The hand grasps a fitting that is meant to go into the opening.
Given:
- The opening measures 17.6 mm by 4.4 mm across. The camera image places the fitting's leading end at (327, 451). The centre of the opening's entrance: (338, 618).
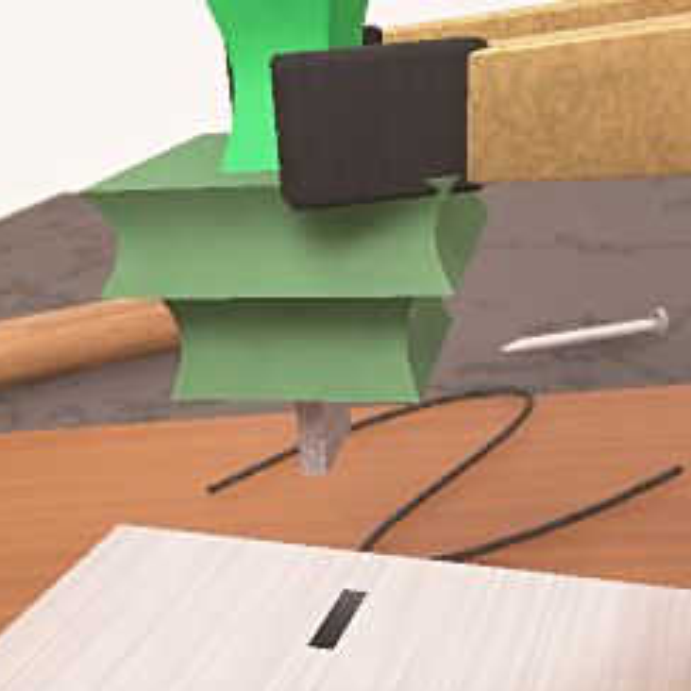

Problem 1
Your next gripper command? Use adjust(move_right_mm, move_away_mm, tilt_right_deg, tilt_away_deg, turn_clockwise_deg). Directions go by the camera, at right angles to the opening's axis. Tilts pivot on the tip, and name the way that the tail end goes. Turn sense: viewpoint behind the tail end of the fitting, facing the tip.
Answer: adjust(-0.2, 0.0, 0, 0, 7)

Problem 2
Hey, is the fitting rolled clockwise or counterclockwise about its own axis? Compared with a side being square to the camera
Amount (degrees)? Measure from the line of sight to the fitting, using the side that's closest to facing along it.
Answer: clockwise, 14 degrees

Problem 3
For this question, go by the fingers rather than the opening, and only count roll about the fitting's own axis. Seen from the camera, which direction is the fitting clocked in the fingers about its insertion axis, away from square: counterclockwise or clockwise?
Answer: clockwise

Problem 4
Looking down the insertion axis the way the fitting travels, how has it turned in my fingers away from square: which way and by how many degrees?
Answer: Clockwise, 23 degrees
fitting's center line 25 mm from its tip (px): (314, 268)
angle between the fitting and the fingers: 90 degrees
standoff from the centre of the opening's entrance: 28.8 mm
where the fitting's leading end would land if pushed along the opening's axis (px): (339, 618)
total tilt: 0 degrees
